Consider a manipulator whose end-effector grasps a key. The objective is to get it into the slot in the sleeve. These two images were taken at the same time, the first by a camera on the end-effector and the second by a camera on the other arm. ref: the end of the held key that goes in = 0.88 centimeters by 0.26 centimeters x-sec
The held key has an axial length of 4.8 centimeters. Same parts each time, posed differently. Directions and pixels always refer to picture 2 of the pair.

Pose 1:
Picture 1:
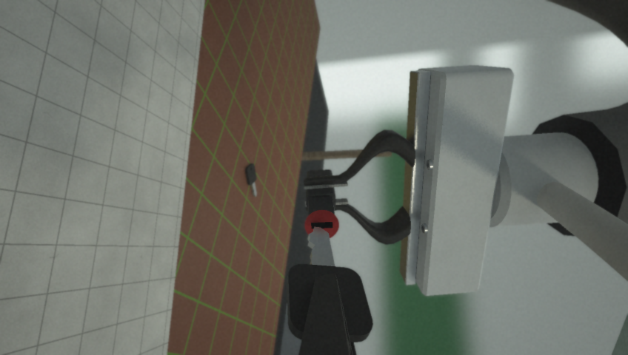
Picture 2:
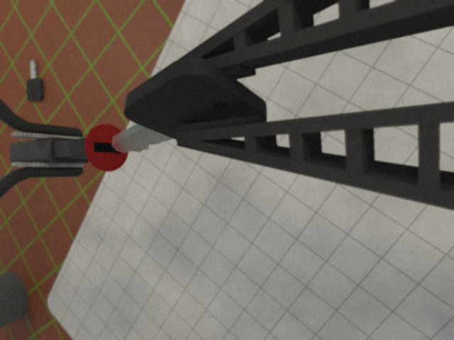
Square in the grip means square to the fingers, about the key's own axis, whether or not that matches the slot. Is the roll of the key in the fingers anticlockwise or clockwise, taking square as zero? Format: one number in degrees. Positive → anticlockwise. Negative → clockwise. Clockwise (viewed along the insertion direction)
-27

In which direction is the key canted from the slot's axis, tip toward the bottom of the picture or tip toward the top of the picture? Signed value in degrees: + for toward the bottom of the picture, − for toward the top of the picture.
12

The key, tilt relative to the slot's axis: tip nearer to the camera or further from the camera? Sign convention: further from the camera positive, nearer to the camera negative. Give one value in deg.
3

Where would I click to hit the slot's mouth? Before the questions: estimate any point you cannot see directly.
(108, 147)

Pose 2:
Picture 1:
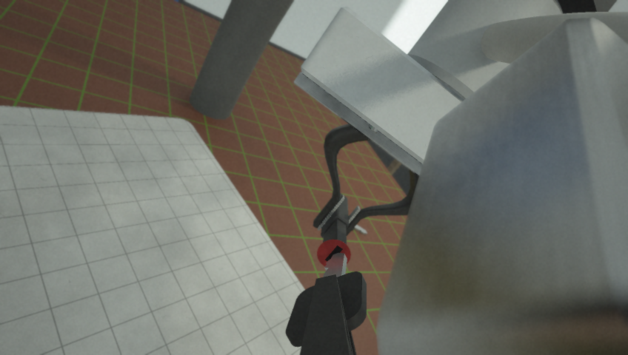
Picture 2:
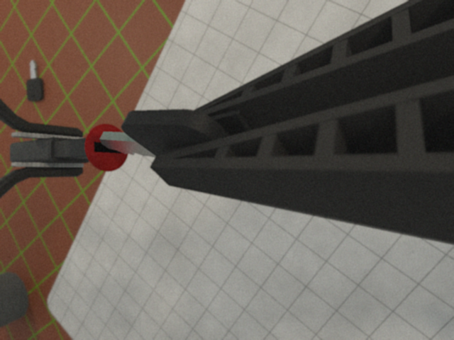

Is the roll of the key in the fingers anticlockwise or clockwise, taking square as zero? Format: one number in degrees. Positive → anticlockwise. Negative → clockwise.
13

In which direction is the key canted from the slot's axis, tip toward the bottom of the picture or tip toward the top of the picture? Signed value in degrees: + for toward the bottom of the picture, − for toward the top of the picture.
-6

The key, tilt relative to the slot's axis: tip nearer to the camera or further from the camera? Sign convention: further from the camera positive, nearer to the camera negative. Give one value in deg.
1

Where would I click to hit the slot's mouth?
(108, 147)

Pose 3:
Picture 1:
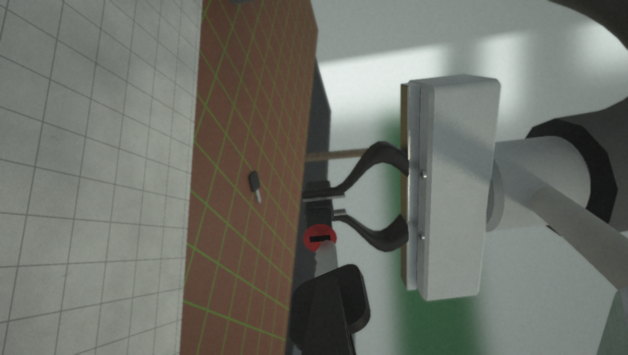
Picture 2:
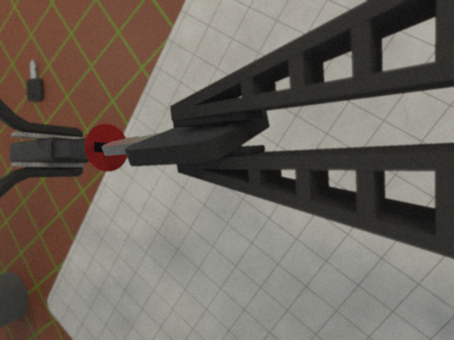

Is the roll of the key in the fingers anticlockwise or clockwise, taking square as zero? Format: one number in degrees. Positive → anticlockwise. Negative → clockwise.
13

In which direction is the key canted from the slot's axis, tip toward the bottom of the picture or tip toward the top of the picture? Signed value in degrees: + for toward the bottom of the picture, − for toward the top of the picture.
1

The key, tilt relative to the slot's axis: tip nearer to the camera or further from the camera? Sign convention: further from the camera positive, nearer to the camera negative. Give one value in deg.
0

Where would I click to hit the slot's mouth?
(108, 147)

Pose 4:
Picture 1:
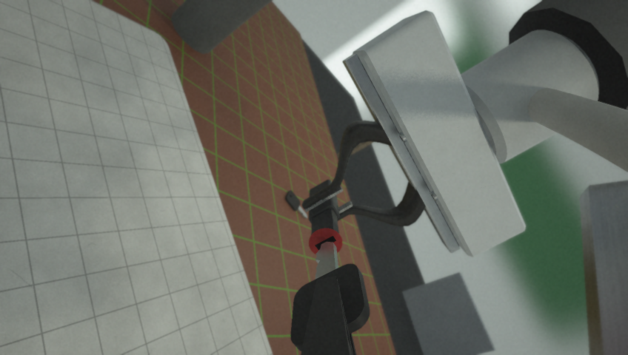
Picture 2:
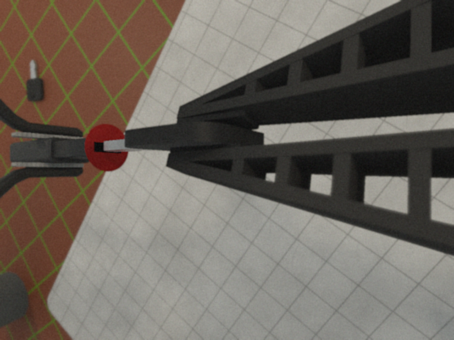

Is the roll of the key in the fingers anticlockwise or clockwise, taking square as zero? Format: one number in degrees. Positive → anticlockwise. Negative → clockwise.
17

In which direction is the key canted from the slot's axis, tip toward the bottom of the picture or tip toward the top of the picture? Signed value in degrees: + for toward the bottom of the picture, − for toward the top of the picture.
0

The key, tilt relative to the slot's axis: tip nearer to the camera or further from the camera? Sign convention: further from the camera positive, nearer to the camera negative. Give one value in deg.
0

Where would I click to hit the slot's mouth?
(108, 147)

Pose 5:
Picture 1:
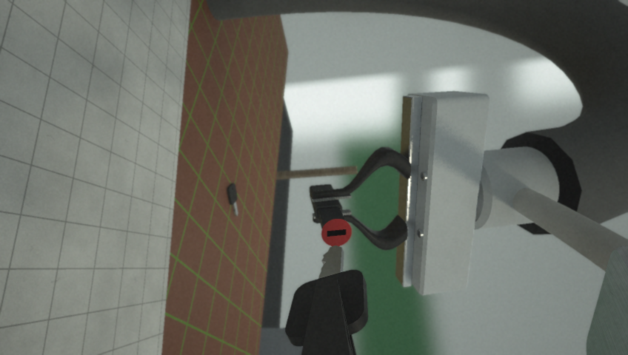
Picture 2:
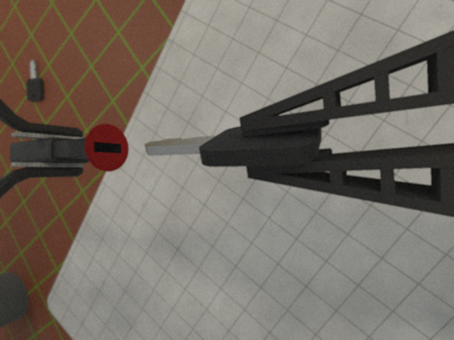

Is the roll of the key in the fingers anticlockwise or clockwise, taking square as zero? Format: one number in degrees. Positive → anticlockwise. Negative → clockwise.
8

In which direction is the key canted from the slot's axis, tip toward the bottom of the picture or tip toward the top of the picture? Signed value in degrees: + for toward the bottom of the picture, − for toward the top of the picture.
-1

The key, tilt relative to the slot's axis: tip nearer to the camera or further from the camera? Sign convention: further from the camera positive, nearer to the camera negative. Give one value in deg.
-13

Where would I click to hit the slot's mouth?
(108, 147)
